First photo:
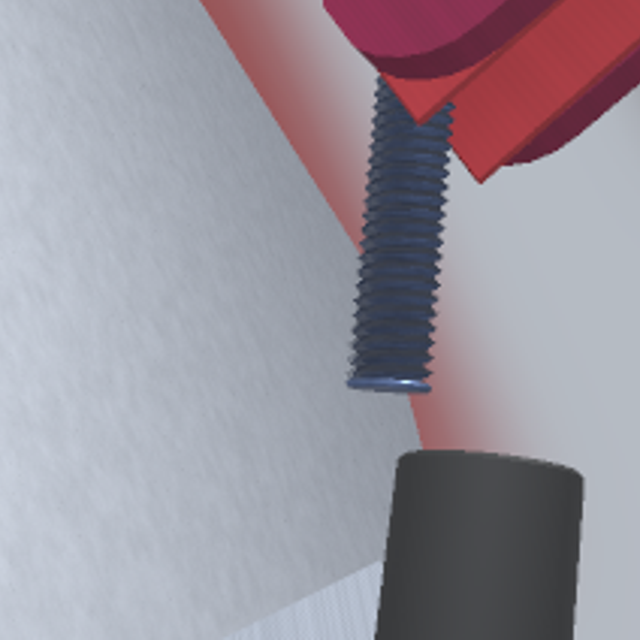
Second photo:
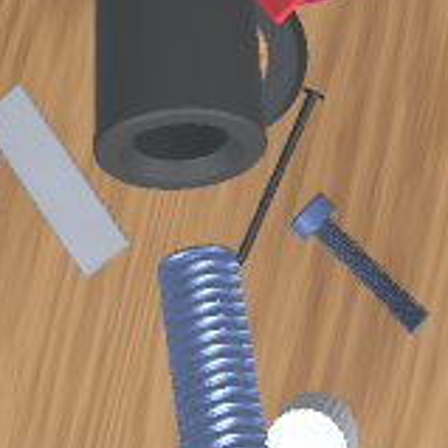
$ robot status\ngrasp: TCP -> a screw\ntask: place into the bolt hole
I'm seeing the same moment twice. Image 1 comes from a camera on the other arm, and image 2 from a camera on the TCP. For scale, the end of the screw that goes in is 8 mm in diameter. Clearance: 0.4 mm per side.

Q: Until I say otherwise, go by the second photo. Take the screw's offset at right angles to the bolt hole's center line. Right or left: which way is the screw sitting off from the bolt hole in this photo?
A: right
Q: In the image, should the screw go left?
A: Yes
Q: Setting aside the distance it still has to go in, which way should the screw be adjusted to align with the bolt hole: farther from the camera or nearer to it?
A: Nearer
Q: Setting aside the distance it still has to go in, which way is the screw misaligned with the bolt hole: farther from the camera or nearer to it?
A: Farther
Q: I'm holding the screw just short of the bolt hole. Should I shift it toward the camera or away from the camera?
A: I should shift it toward the camera.
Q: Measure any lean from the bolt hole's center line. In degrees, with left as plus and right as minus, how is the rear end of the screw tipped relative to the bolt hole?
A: -5.8°
